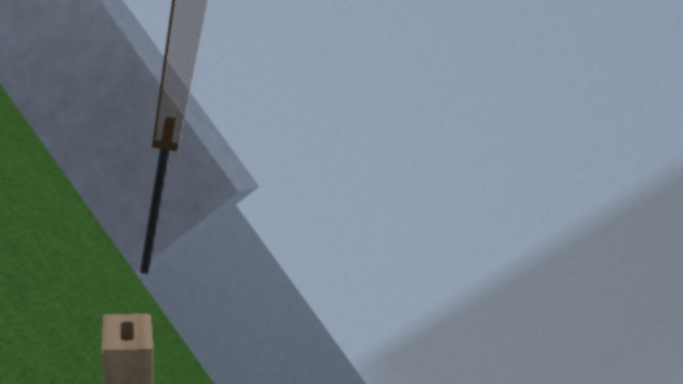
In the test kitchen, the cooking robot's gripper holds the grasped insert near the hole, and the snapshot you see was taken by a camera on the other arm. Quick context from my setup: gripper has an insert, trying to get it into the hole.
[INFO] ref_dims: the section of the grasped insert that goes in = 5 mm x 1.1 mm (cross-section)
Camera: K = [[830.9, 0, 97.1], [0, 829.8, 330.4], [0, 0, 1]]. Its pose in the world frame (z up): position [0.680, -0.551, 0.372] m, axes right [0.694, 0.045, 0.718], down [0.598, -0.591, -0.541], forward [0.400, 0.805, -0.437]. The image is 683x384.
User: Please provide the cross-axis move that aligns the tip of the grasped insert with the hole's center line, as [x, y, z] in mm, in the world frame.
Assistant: [-1.4, 1.8, -2.0]
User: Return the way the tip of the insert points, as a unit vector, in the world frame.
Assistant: [0.61, -0.23, -0.76]
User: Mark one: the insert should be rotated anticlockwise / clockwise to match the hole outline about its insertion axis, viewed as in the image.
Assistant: anticlockwise
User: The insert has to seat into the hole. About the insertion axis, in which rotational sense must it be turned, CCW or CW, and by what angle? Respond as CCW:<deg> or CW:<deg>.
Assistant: CCW:7
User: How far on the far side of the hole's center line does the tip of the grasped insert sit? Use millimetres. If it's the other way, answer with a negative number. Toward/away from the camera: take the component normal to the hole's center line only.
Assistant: -1.8
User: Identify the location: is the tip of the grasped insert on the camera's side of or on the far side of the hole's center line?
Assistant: Camera's side
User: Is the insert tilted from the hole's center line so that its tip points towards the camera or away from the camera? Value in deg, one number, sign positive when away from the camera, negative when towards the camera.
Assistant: -4
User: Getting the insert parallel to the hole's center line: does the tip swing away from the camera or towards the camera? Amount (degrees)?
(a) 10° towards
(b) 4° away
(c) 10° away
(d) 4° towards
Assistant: b
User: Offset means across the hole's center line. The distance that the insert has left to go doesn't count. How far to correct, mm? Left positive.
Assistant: 2.4 mm
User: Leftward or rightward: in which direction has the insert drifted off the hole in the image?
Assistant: Rightward
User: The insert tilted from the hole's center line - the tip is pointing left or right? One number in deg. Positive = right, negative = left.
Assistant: -9
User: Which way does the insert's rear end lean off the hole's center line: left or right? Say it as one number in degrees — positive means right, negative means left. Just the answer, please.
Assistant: 9
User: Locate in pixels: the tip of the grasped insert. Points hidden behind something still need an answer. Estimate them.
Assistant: [145, 267]
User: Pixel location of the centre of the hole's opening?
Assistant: [127, 330]
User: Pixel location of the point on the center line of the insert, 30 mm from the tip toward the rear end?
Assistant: [187, 17]
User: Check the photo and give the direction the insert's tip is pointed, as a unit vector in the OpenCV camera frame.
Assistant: [-0.14, 0.91, 0.39]
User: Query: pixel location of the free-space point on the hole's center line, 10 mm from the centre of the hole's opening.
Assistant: [126, 261]
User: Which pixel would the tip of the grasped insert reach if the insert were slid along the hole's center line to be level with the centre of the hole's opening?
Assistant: [145, 337]
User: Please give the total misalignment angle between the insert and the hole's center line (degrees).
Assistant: 10°
